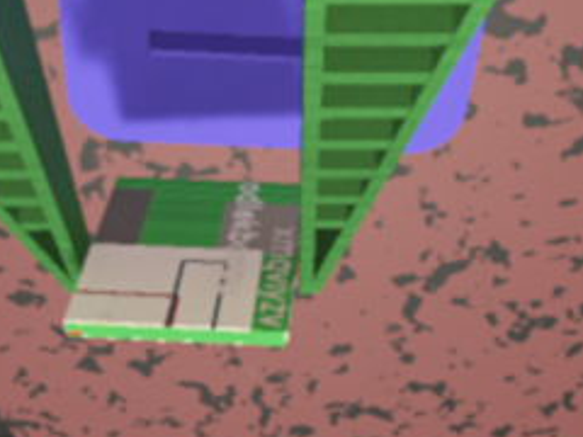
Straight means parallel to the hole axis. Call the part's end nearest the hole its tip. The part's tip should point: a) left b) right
a
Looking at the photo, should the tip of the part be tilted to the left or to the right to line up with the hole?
To the left.
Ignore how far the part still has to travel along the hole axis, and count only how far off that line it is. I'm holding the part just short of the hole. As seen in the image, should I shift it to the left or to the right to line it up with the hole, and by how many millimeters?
To the right, 4 mm
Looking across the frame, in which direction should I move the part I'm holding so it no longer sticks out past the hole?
To the right.
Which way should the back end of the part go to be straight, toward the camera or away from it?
Away from the camera, by 11°.
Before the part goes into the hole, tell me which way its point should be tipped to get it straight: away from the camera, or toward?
Toward
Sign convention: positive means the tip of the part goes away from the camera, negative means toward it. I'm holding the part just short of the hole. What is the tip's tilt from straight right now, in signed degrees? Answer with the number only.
11
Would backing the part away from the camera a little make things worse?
Yes
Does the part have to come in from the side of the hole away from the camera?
Yes
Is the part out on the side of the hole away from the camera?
Yes
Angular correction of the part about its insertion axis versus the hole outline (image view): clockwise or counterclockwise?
clockwise
